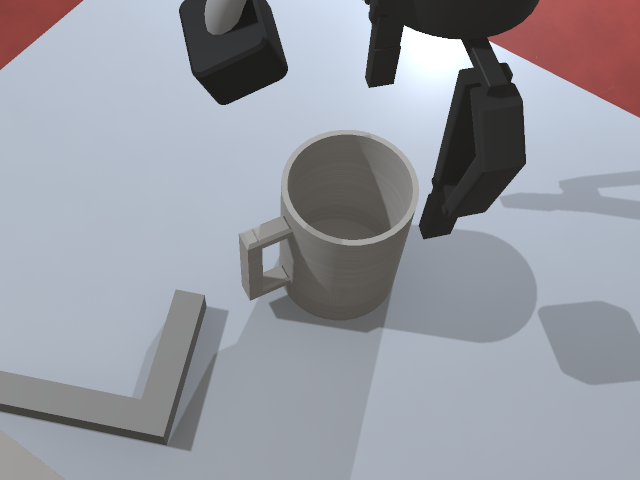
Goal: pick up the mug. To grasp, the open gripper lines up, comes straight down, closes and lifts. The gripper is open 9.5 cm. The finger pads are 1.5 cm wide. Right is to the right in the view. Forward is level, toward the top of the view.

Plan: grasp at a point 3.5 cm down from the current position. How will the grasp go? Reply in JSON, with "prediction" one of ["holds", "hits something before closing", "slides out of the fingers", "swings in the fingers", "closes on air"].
{"prediction": "slides out of the fingers"}
